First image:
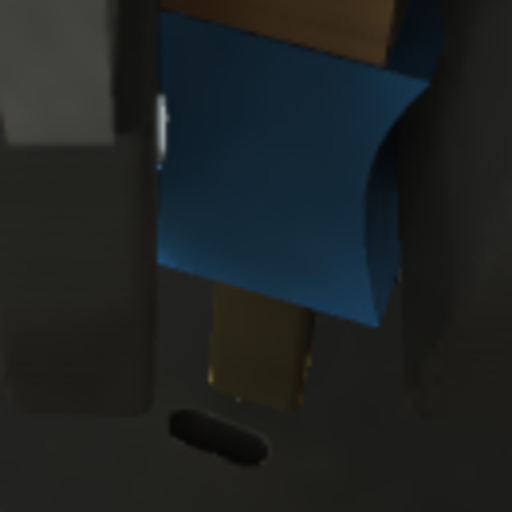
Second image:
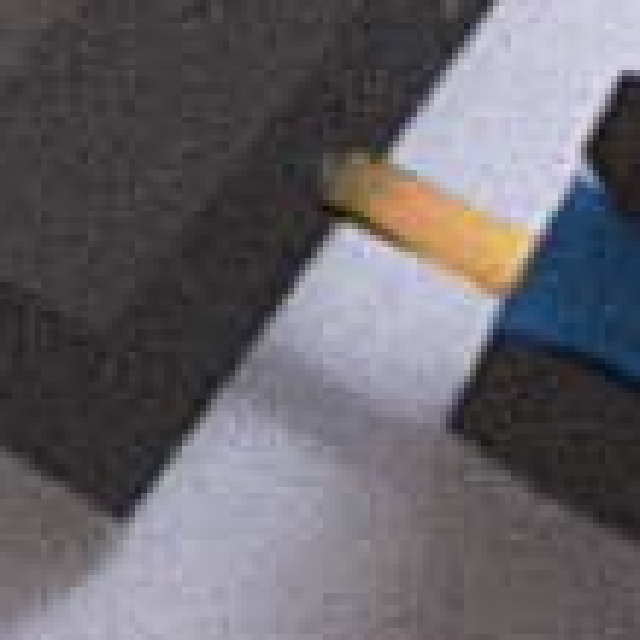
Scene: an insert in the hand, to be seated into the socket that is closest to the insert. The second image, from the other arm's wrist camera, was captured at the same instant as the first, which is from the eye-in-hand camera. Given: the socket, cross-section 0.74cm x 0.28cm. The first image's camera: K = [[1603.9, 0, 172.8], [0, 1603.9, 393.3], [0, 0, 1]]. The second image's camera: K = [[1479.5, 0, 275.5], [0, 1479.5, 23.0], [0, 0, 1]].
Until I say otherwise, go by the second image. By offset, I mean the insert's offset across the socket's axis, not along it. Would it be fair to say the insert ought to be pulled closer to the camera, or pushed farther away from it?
pulled
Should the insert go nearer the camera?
Yes
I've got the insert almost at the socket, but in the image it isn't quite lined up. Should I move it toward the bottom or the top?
top
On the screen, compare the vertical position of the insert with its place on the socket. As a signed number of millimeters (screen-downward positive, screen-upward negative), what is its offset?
+3.0 mm
